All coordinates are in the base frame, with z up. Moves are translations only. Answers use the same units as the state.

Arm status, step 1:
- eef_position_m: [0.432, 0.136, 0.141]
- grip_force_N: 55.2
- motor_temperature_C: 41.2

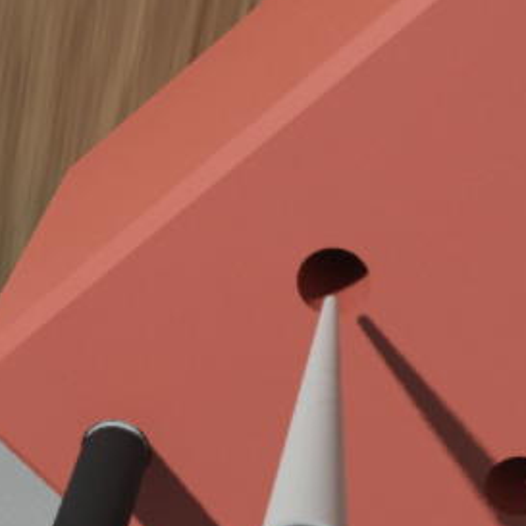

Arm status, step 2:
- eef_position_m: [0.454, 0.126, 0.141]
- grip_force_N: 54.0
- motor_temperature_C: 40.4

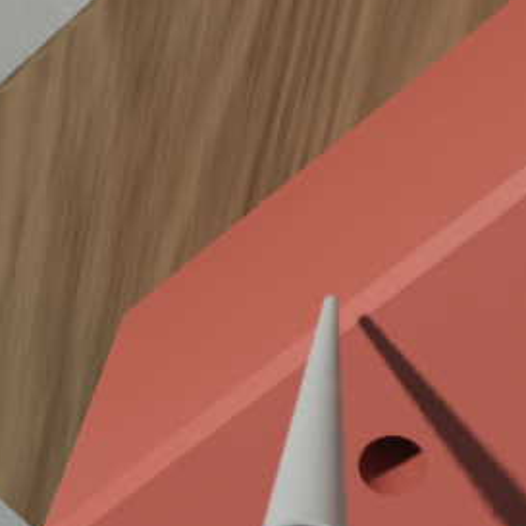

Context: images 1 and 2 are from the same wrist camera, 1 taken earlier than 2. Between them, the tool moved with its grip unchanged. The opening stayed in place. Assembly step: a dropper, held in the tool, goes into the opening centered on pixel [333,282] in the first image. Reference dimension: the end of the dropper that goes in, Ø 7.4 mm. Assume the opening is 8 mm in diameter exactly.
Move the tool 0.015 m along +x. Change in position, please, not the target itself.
[0.015, 0.000, 0.000]
